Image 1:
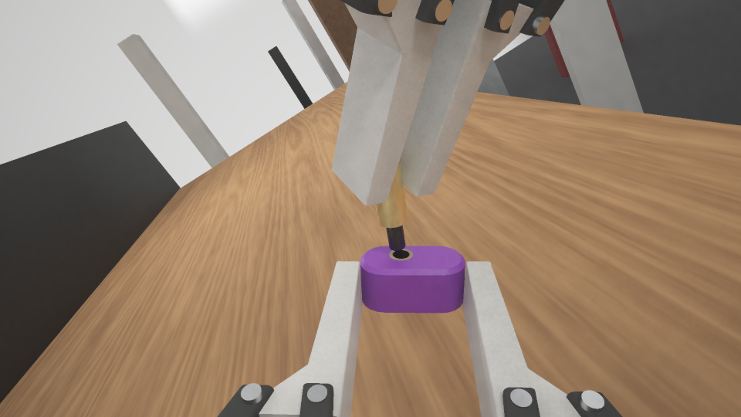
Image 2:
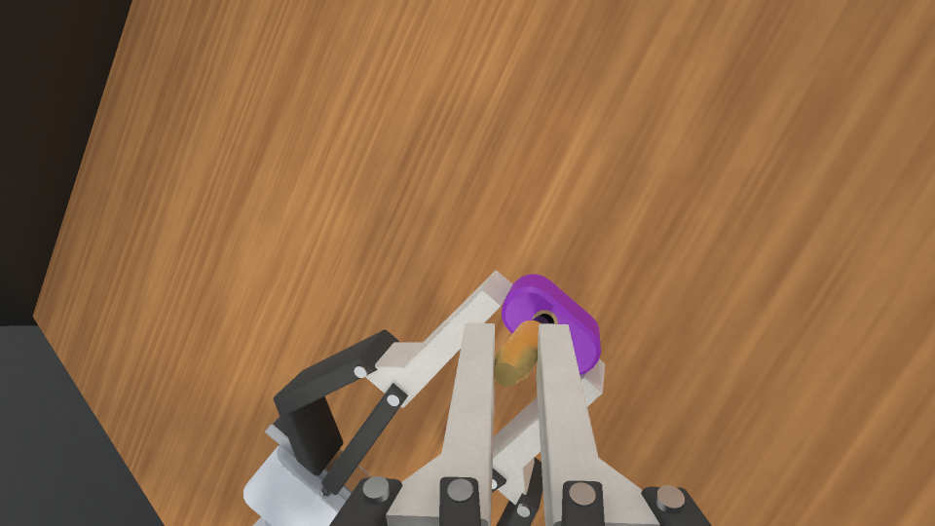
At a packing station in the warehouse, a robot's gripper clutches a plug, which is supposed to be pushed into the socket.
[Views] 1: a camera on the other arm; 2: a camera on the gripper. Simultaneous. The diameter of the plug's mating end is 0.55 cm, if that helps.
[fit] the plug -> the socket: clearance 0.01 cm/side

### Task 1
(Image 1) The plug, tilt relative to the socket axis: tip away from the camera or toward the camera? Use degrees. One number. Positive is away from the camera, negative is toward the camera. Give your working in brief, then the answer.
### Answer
Tip at (397, 247)
10 mm back along its center line: (393, 222)
If it were straight, that would be at (397, 220)
The difference has a component of 1.2 px toward the camera
At about 1.36 px/mm, that's 1.2 / 1.36 = 0.9 mm
Its rear end leans asin(0.9 / 10) = 5° that way, so its tip points away from the camera
So: 5
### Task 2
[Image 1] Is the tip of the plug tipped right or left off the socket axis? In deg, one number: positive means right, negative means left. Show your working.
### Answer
Tip at (397, 247)
10 mm back along its center line: (393, 222)
If it were straight, that would be at (397, 220)
The difference has a component of 3.8 px left
At about 3.11 px/mm, that's 3.8 / 3.11 = 1.2 mm
Its rear end leans asin(1.2 / 10) = 7° that way, so its tip points right
So: 7
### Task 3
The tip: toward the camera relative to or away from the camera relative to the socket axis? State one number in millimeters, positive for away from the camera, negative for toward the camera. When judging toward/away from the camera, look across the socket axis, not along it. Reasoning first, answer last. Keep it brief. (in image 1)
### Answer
Image 1: tip at (397, 247), socket at (401, 254)
Image 2: tip at (540, 323), socket at (544, 322)
Let g be the gap along the axis, d the offset away from image 1's camera, and s the offset to the right in image 1
s ≈ -1.1 mm
In image 1 it looks 2.2 mm out along the axis: 0.86 g + 0.5 d = 2.2
In image 2 it looks 0.7 mm out along the axis: 0.35 g - 0.81 d + 0.47 s = 0.7
Solving: g = 2.7 mm, d = -0.3 mm
So: -0.3
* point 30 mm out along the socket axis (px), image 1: (400, 169)
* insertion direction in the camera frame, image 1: [0.03, 0.91, 0.41]
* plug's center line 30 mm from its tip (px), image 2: (514, 361)
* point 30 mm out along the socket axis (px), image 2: (537, 362)
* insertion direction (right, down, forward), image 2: [0.19, -0.25, 0.95]
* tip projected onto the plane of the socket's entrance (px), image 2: (541, 320)
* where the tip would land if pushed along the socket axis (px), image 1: (397, 254)
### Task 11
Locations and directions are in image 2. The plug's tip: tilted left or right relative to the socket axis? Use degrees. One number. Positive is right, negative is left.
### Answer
9
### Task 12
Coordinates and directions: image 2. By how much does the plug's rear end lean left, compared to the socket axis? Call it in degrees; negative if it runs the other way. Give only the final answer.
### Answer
9
